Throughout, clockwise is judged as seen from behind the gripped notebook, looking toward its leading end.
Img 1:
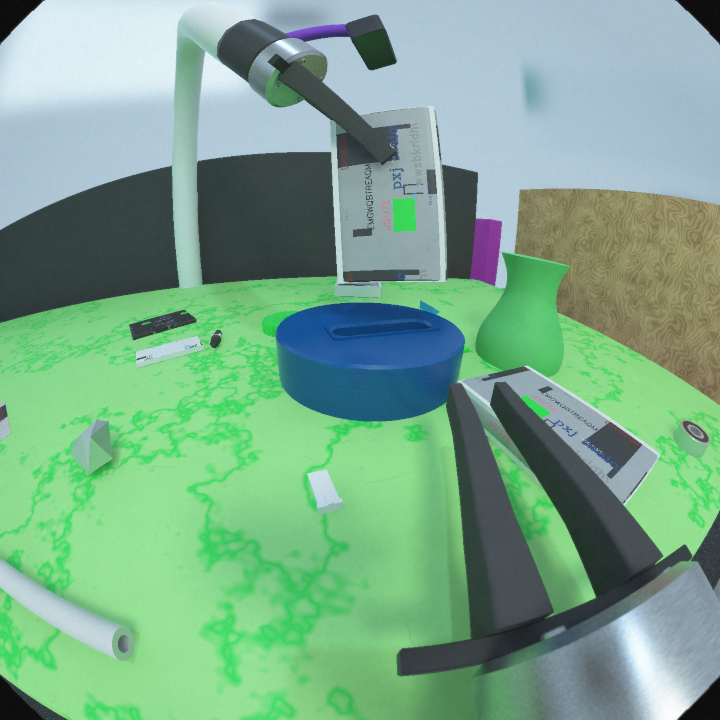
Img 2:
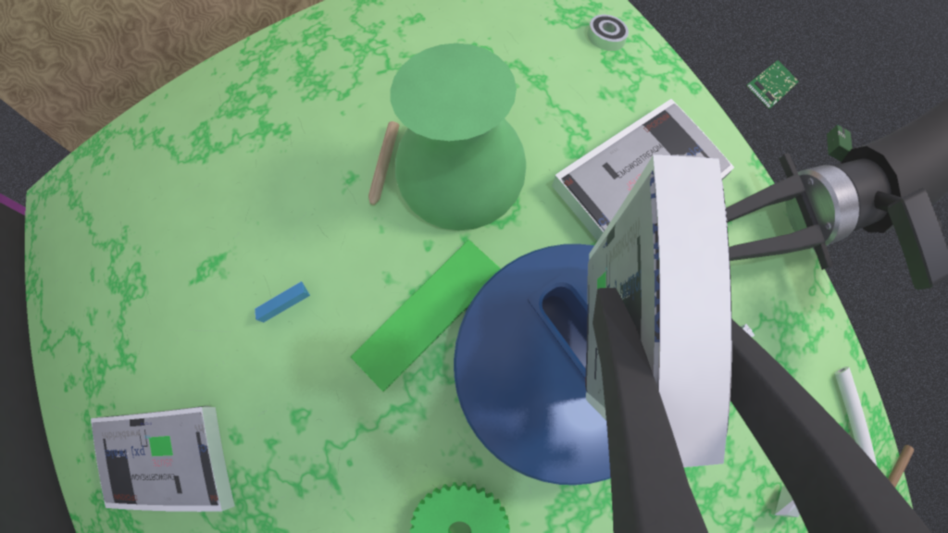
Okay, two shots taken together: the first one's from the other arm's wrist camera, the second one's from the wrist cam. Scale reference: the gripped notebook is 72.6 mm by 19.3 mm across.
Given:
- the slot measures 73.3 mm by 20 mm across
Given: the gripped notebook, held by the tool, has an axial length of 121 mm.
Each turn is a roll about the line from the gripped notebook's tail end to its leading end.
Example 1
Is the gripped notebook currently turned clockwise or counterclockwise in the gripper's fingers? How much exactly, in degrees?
3.0° clockwise

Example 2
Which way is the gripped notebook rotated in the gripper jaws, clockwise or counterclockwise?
Clockwise
